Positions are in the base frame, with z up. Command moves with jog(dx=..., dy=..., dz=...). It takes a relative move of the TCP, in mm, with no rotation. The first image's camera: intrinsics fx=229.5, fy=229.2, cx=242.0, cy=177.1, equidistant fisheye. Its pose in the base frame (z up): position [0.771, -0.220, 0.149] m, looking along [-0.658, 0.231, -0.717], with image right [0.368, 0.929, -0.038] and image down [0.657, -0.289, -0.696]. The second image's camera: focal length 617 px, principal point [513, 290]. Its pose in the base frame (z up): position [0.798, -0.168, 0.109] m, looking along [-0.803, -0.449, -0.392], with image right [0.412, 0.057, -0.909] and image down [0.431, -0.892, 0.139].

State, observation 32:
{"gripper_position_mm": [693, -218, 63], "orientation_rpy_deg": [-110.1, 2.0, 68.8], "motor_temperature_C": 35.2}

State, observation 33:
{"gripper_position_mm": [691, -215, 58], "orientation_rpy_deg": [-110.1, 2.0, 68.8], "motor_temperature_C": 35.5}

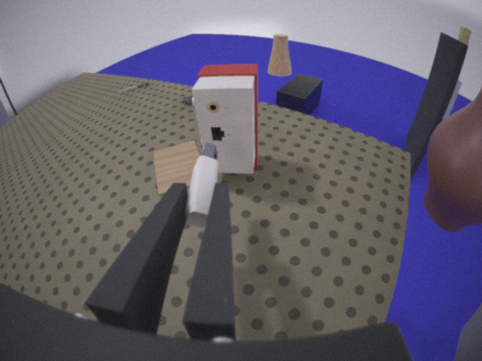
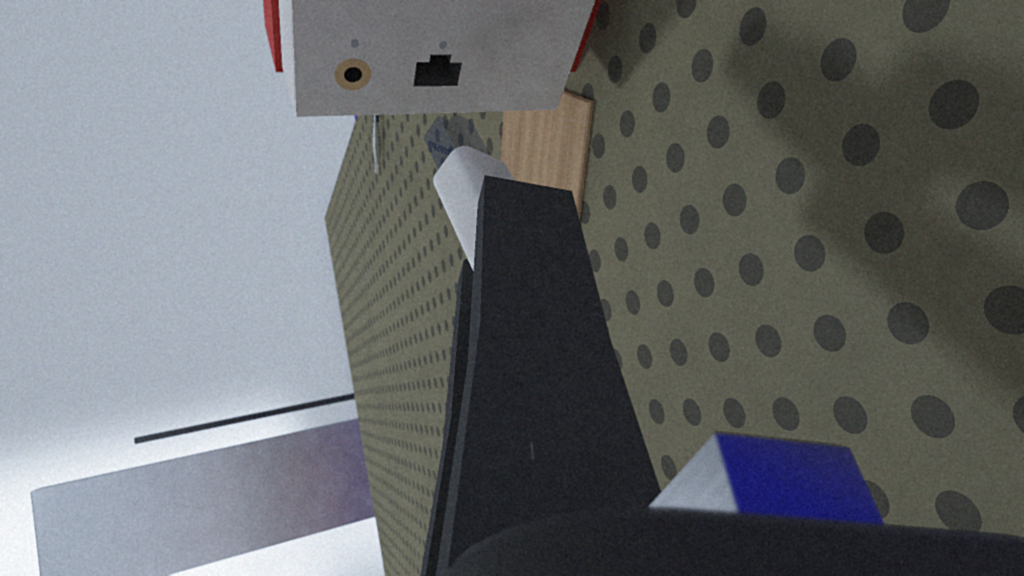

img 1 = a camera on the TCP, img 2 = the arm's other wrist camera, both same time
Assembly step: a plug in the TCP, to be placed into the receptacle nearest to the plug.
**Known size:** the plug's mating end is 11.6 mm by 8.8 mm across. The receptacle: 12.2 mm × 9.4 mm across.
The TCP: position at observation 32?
[693, -218, 63]
